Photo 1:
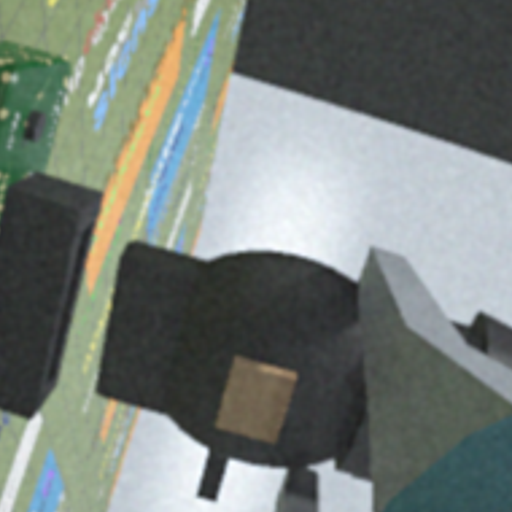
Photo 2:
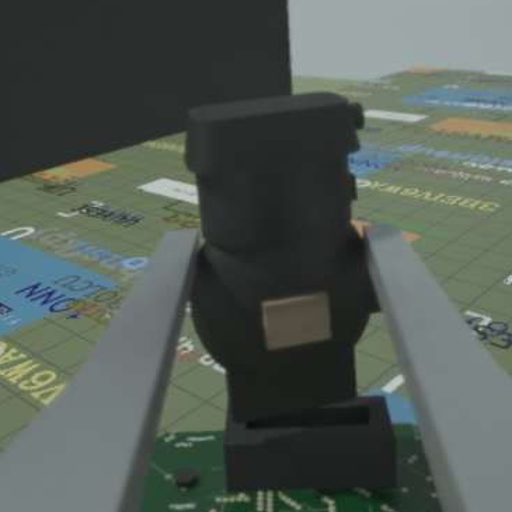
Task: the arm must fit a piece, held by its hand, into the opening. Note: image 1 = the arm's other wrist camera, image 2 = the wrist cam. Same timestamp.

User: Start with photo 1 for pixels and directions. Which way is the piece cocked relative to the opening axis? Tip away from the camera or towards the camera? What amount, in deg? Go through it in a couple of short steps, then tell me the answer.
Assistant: If it were straight, the piece would be seen about 83° from end-on
It's seen about 82° from end-on
Its tail end leans 83 - 82 = 1° towards the camera, so its tip points away from the camera
So: away, 1°
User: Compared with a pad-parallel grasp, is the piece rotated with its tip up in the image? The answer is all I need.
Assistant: no
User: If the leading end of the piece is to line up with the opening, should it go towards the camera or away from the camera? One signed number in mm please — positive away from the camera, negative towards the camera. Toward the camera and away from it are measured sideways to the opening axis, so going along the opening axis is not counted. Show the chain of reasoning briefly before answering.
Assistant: Photo 1: tip at (109, 319), opening at (68, 306)
Photo 2: tip at (293, 405), opening at (307, 417)
Let g be the gap along the axis, d the offset away from photo 1's camera, and s the offset downward in photo 1
s ≈ -0.1 mm
In photo 1 it looks 6.7 mm out along the axis: 0.98 g + 0.17 d = 6.7
In photo 2 it looks 2.5 mm out along the axis: 0.82 g + 0.54 d - 0.2 s = 2.5
Solving: g = 8.2 mm, d = -7.9 mm
So: 7.9
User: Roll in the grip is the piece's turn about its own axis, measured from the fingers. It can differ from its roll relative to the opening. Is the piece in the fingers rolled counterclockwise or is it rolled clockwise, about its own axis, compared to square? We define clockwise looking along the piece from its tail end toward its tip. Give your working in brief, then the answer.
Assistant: Across its tip, its midline runs from (98, 382) to (123, 249)
Square in the fingers, that would run from (94, 390) to (127, 242)
So it's rolled about 13° counterclockwise
So: counterclockwise
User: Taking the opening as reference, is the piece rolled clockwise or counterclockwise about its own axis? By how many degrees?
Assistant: counterclockwise, 13°
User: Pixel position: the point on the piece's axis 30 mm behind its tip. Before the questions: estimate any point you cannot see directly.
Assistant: (297, 371)
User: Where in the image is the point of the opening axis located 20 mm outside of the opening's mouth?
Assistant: (184, 343)
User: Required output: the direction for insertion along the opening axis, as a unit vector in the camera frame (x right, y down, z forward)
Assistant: [-0.95, -0.30, -0.06]
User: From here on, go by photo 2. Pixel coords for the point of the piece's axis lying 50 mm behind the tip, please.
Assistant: (273, 176)
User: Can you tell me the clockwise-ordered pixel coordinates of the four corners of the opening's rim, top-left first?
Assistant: (245, 410), (368, 405), (372, 424), (244, 429)
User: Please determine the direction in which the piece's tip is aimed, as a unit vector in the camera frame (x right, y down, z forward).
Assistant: [0.09, 0.96, 0.25]
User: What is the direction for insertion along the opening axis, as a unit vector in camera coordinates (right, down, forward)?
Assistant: [0.06, 0.97, 0.25]
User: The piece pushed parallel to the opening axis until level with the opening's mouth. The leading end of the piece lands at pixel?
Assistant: (295, 439)
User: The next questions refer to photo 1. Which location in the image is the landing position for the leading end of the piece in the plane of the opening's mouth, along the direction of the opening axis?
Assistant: (60, 302)
